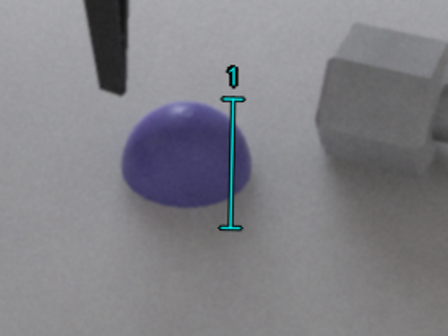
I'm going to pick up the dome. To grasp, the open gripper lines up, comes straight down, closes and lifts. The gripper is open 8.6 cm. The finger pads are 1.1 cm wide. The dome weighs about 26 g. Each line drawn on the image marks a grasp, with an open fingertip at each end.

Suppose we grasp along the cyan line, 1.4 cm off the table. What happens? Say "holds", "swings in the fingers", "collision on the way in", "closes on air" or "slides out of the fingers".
slides out of the fingers
